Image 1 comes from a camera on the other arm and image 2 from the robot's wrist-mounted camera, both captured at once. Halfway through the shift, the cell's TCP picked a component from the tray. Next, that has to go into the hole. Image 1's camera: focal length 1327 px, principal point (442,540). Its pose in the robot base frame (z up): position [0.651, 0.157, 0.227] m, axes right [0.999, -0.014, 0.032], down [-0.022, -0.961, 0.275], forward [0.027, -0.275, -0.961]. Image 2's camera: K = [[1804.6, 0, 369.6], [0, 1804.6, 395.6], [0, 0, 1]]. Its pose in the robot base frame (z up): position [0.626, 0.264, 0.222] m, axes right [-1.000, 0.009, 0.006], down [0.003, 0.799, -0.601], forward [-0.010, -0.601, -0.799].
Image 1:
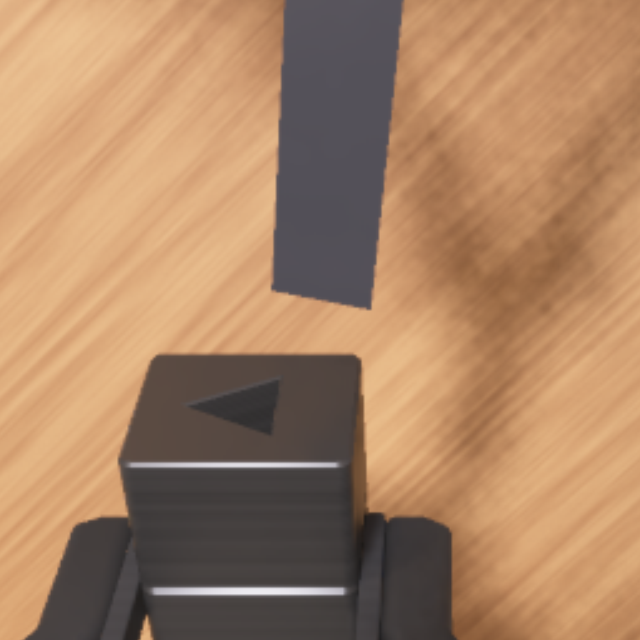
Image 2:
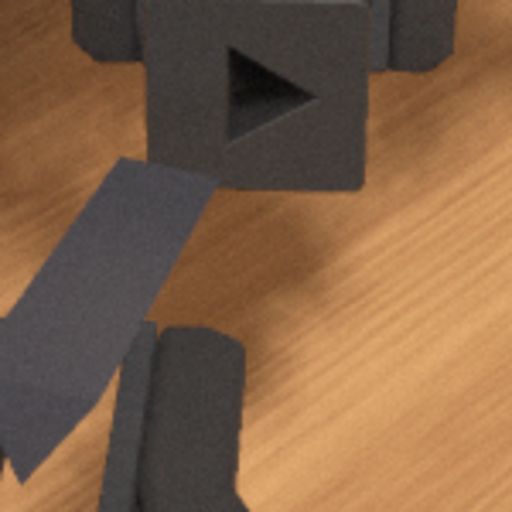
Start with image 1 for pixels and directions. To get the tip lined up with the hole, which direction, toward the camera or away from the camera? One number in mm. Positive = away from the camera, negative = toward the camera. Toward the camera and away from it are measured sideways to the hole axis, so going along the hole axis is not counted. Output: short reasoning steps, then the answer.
Image 1: tip at (327,285), hole at (245,404)
Image 2: tip at (166,194), hole at (256,97)
Let g be the gap along the axis, d the offset away from image 1's camera, and s the offset to the right in image 1
s ≈ 8.9 mm
In image 1 it looks 10.6 mm out along the axis: 0.84 g + 0.54 d - 0.02 s = 10.6
In image 2 it looks 10.2 mm out along the axis: 0.36 g + 0.91 d + 0.23 s = 10.2
Solving: g = 9.5 mm, d = 5.2 mm
=> -5.2
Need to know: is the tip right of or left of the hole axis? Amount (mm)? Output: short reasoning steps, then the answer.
Tip at (327,285), hole at (245,404)
Gap along the axis ≈ 9.5 mm
Pushed straight in, it lands at (332,369)
Its miss has a component of 89.7 px right
Scale that way ≈ 10.11 px/mm
Offset = 89.7 / 10.11 = 8.9 mm
=> right, 8.9 mm
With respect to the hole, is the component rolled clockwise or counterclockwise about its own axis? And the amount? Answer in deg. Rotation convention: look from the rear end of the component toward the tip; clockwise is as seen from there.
counterclockwise, 21°
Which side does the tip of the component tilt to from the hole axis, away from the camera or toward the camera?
away
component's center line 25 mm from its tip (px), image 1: (347,30)
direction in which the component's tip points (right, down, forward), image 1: [-0.12, 0.74, 0.66]
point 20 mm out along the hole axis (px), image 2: (246,178)
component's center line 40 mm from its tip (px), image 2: (52,381)
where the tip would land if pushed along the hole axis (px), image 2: (174,156)
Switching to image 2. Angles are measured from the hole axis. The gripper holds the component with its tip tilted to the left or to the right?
The tip is tilted to the right.
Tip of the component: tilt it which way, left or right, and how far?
8° to the left
